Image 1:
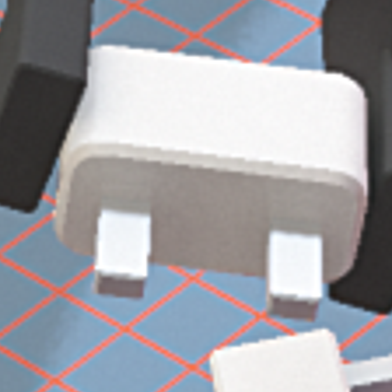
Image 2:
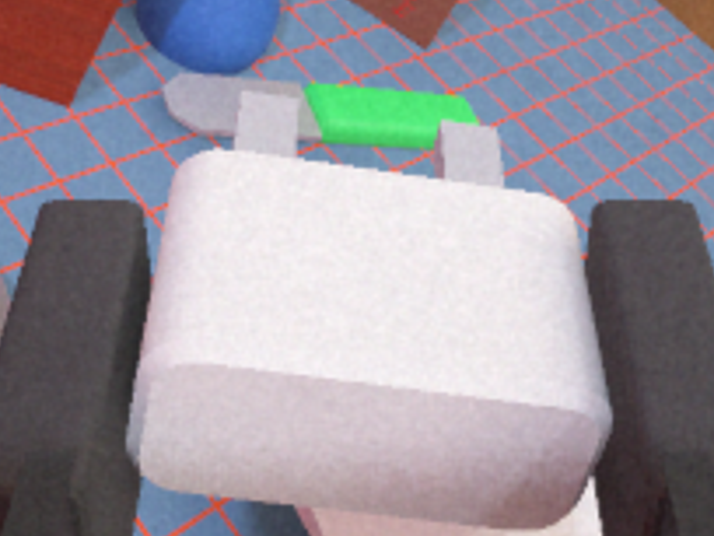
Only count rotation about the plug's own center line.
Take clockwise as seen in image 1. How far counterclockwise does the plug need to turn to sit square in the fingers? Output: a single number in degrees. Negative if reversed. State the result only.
-11
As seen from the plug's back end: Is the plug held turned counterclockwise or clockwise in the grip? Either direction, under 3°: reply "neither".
clockwise
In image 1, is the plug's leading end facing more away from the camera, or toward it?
toward
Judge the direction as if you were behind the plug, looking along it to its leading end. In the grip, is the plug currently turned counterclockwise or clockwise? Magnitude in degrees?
11° clockwise
